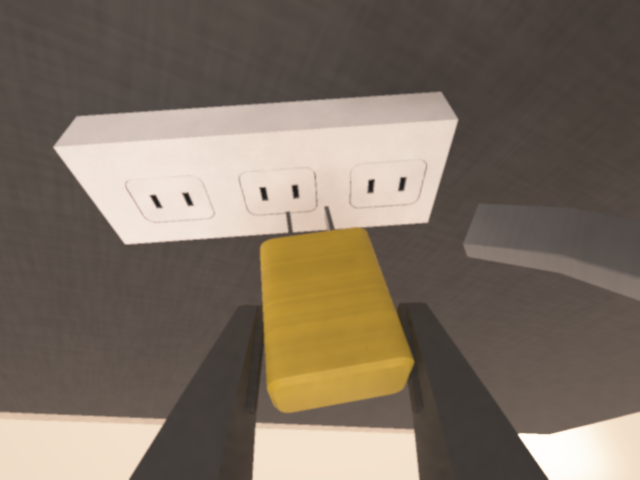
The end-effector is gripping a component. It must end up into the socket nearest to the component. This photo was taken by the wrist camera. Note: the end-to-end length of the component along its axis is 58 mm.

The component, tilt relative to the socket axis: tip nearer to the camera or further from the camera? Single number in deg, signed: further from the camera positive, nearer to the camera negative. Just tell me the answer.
3.9
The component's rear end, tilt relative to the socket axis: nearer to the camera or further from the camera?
nearer
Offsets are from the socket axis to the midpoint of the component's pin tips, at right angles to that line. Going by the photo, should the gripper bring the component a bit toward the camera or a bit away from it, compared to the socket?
A bit away from the camera, 11.3 mm.
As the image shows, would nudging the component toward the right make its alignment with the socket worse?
Yes
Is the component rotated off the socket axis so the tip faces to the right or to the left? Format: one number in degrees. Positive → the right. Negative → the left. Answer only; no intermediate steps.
-5.2
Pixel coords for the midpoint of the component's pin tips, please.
(307, 215)
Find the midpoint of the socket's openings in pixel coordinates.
(279, 192)
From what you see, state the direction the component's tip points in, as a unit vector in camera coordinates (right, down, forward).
[-0.16, -0.71, 0.69]
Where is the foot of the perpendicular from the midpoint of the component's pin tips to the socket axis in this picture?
(278, 237)
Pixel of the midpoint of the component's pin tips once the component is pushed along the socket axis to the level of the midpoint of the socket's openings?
(305, 170)
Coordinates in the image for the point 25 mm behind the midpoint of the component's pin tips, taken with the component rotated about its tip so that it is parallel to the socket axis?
(311, 277)
